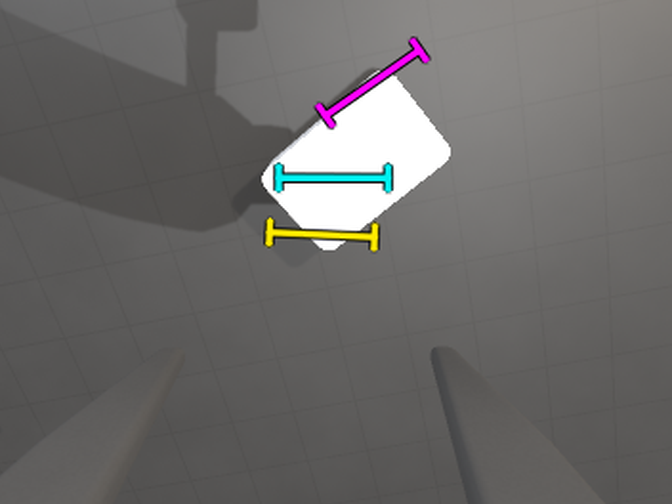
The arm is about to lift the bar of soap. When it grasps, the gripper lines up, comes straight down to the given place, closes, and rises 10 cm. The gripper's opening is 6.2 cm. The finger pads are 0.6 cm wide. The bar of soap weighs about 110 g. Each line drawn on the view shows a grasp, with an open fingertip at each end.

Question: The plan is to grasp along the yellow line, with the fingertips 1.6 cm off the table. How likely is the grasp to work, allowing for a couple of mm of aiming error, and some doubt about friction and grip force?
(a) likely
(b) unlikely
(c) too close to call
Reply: b
